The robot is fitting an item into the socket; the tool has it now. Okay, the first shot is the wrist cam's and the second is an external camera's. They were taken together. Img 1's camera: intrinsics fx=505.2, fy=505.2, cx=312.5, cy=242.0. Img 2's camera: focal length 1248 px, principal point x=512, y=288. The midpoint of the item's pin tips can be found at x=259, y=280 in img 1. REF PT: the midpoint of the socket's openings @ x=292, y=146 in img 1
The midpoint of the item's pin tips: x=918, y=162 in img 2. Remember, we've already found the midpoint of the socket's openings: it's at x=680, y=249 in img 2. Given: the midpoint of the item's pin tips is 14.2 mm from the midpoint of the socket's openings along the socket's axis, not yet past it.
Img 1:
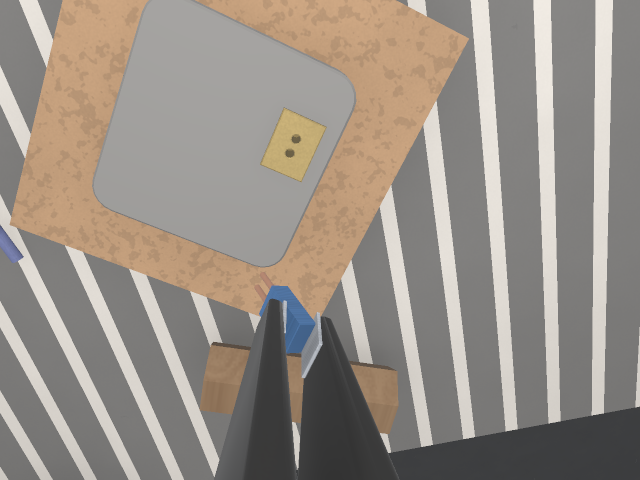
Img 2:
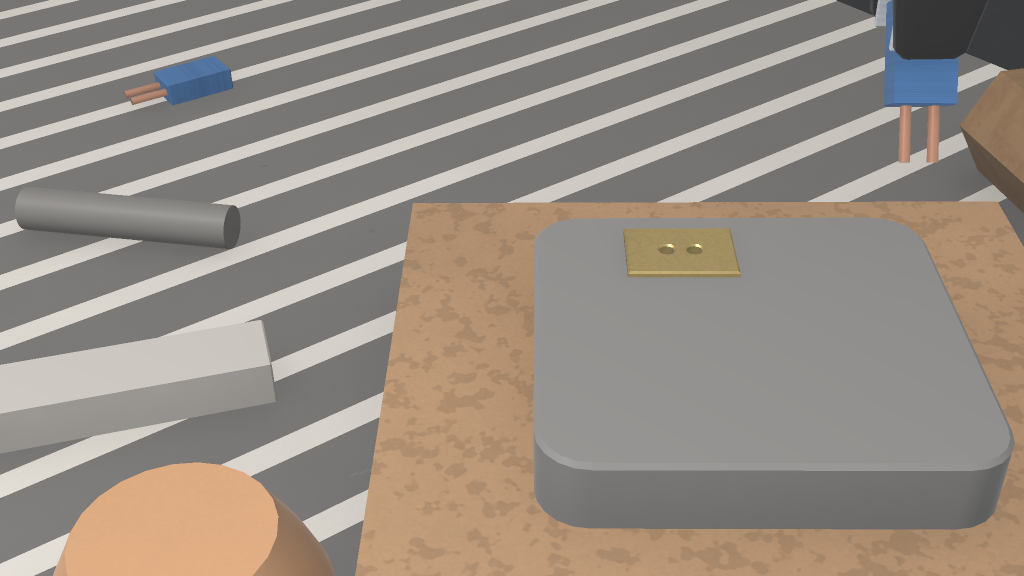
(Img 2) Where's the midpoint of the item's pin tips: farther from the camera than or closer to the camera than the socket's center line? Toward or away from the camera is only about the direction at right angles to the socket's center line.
farther
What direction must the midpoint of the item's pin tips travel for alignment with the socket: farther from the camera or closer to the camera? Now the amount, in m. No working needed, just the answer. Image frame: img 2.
closer, 0.016 m
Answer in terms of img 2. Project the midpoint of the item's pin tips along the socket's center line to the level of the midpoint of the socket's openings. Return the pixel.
x=904, y=229
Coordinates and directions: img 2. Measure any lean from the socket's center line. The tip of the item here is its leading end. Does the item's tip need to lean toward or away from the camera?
It needs to lean away from the camera.
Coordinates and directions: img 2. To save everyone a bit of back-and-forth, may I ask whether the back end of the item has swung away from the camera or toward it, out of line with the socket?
Away
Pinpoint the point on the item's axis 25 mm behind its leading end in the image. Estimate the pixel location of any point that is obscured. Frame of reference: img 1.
x=294, y=330
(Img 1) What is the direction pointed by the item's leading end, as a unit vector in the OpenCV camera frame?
[-0.49, -0.54, 0.69]
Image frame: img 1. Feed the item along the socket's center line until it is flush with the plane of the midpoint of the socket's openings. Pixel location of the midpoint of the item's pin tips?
x=262, y=261
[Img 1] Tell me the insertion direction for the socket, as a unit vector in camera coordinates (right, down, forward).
[-0.03, -0.40, 0.92]
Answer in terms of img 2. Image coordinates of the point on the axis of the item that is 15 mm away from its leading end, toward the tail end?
x=920, y=78
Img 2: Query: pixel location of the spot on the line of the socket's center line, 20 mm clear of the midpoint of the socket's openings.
x=688, y=152
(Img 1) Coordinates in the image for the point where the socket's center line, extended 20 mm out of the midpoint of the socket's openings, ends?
x=292, y=162
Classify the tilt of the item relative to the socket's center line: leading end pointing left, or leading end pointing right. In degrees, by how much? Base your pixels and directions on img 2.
right, 7°
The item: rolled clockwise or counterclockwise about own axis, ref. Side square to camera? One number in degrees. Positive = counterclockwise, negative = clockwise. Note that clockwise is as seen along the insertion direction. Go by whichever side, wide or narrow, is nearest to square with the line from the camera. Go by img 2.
18
